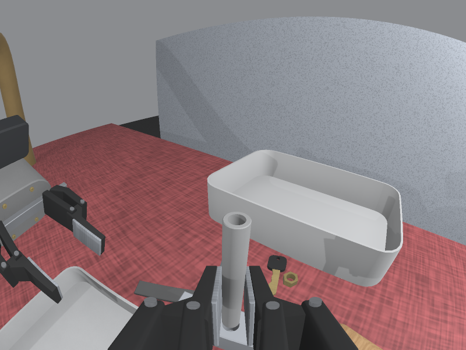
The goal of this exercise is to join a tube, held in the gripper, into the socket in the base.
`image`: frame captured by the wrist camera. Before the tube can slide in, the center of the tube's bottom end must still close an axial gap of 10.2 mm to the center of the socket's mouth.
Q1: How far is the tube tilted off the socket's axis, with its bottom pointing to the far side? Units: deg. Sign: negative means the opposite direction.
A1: -2
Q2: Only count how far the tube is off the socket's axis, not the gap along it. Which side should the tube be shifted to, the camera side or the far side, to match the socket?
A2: The far side, 1.9 mm.
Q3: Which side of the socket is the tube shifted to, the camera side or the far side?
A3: The camera side, 1.9 mm.
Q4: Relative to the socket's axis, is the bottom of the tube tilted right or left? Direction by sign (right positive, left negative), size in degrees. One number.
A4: -1
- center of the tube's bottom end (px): [230, 320]
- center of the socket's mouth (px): [230, 324]
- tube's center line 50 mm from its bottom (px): [233, 273]
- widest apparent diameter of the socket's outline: 17 px
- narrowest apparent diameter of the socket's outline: 15 px
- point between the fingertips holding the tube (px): [233, 285]
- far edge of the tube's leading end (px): [230, 313]
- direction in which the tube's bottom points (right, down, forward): [-0.04, 0.91, 0.42]
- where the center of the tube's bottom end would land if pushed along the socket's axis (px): [230, 326]
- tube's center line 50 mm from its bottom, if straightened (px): [231, 275]
